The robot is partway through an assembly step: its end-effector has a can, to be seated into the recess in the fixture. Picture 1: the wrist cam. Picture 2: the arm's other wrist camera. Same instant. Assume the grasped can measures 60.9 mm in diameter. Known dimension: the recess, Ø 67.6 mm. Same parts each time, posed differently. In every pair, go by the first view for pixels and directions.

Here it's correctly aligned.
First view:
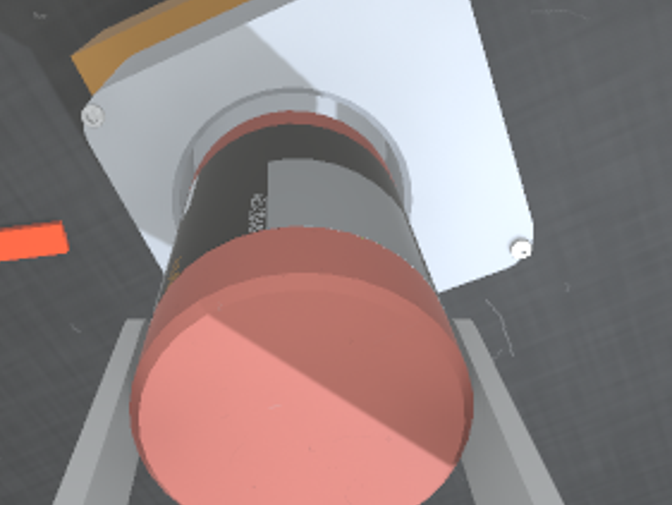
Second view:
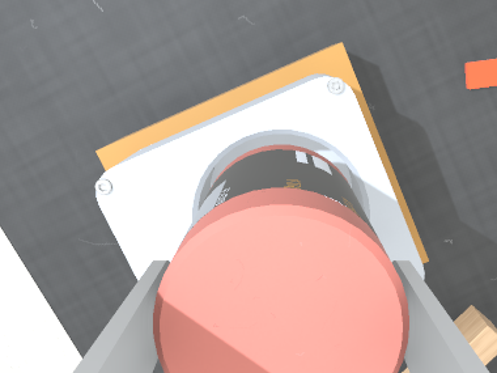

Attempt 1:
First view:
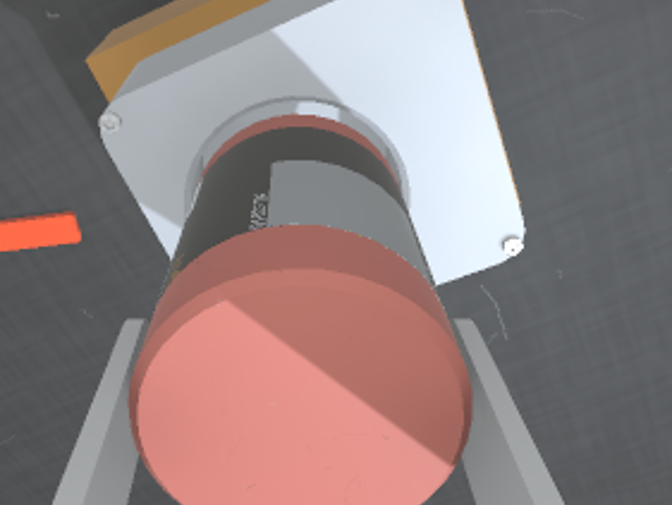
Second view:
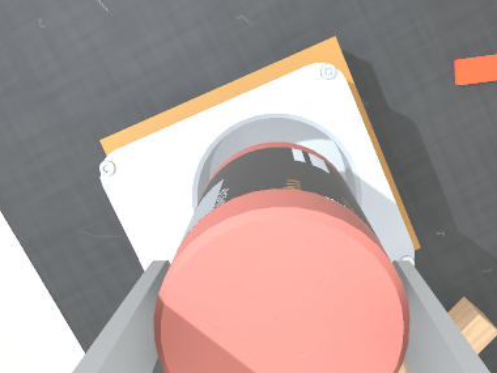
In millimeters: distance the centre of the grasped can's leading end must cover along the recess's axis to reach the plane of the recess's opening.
13.7 mm
